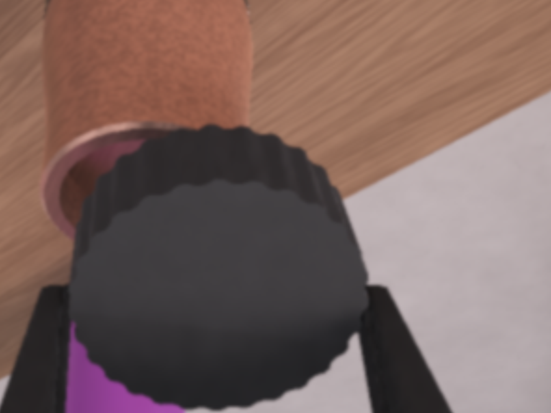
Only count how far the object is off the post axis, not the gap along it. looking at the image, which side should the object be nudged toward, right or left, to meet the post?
left
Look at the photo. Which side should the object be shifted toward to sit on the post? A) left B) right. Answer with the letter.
A
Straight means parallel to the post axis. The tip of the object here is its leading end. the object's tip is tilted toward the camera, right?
no
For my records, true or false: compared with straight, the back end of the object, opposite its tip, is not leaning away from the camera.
True
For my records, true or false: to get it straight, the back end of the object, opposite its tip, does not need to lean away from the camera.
False
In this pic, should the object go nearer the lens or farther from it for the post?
Farther
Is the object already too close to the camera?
Yes
